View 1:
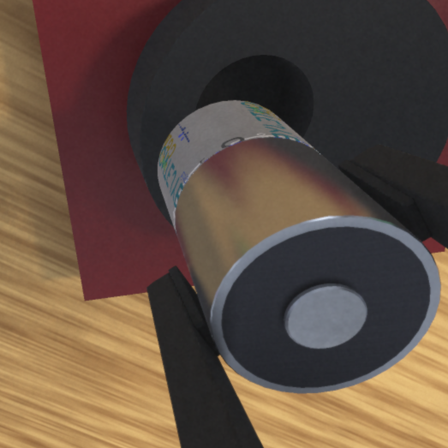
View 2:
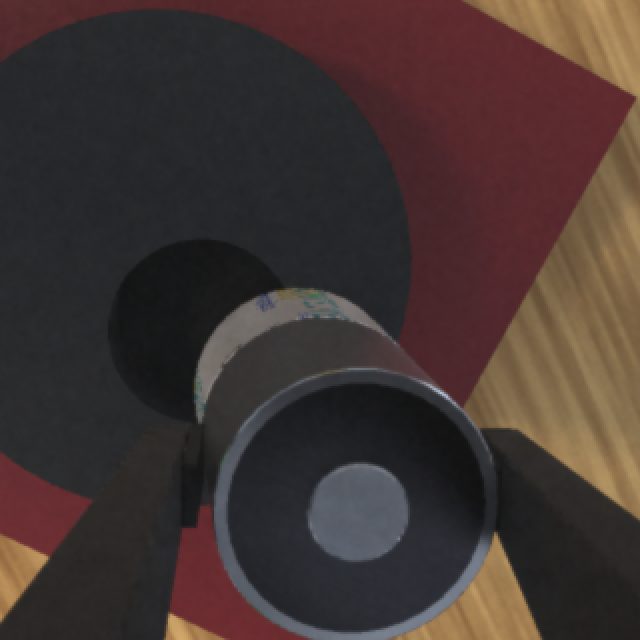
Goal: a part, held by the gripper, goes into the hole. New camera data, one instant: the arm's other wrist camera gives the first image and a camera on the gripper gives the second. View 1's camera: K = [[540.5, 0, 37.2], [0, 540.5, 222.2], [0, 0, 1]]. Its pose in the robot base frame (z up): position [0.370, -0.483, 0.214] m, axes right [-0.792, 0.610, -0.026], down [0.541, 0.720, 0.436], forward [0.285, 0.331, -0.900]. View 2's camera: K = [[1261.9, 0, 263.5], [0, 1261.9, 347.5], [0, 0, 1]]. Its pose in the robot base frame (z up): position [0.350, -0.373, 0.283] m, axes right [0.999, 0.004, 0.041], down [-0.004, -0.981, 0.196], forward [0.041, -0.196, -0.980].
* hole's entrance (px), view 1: [253, 115]
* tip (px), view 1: [224, 165]
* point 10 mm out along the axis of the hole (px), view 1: [265, 124]
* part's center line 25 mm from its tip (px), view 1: [253, 209]
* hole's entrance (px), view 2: [201, 332]
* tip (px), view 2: [297, 389]
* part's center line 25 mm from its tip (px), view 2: [316, 429]
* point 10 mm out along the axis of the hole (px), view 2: [201, 343]
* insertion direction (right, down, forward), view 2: [-0.04, -0.20, 0.98]
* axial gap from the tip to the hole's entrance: 26.4 mm
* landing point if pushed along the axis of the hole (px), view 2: [287, 356]
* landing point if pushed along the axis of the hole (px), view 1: [198, 134]

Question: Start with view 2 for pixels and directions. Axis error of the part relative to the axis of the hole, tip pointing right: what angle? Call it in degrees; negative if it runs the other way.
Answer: -2.6

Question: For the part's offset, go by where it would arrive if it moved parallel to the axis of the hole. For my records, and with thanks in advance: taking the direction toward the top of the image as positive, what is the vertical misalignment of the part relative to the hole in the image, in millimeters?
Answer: -4.5 mm

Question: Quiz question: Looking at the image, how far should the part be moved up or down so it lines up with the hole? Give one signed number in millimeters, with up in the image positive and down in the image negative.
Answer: +4.5 mm

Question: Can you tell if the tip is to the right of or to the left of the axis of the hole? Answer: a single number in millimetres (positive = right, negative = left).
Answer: 15.5

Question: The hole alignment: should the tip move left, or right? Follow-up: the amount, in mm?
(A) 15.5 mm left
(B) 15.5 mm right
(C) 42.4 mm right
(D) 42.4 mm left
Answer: A

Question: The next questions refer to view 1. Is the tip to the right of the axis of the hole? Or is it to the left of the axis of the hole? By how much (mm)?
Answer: 15.0 mm left
